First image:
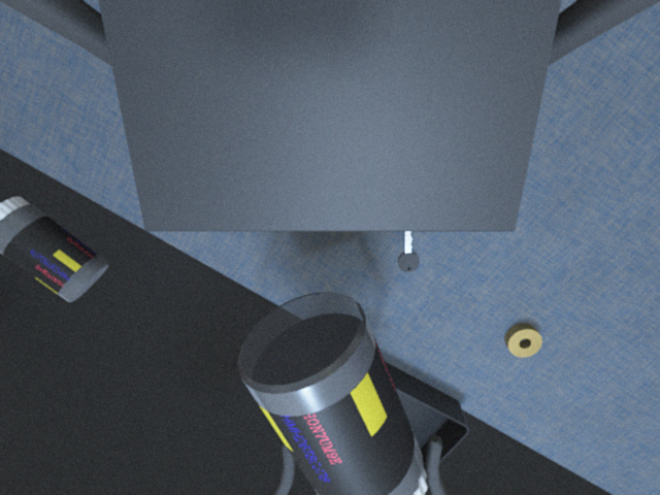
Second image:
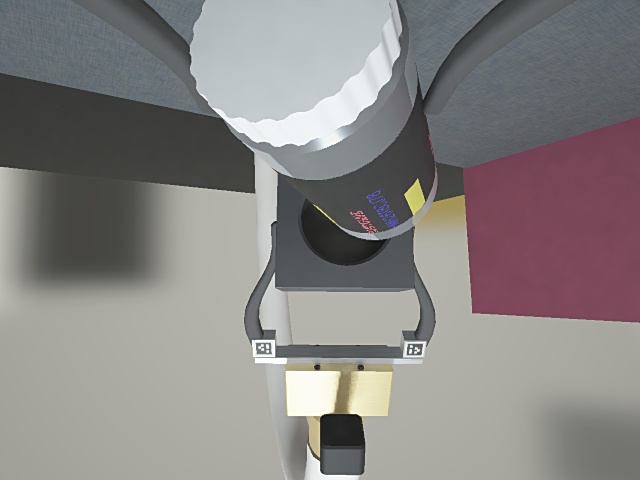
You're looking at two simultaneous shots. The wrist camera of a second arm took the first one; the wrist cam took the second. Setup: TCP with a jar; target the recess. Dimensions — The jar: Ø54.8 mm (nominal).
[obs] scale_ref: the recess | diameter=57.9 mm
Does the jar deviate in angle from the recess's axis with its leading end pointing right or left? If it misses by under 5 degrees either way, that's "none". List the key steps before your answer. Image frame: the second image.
Leading end at (378, 185)
50 mm back along its center line: (349, 136)
If it were straight, that would be at (398, 143)
The difference has a component of 47.5 px left
At about 2.78 px/mm, that's 47.5 / 2.78 = 17.1 mm
Its rear end leans asin(17.1 / 50) = 20° that way, so its leading end points right
=> Right
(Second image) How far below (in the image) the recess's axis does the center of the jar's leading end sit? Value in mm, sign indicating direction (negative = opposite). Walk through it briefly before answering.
Leading end at (378, 185), recess at (346, 217)
Gap along the axis ≈ 62.9 mm
Pushed straight in, it lands at (364, 215)
Its miss has a component of 2.0 px up in the image
Scale that way ≈ 1.54 px/mm
Offset = 2.0 / 1.54 = 1.3 mm
=> -1.3
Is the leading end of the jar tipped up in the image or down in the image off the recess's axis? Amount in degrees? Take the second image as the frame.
5 degrees down
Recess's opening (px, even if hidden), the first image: (325, 180)
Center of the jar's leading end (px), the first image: (298, 333)
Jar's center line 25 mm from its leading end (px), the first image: (320, 375)
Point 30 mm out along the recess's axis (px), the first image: (326, 261)
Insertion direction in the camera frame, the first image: [0.00, -0.91, -0.42]
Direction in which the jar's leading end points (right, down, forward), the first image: [-0.34, -0.82, -0.46]
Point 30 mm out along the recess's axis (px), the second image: (350, 205)
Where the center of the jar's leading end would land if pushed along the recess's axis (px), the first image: (292, 179)
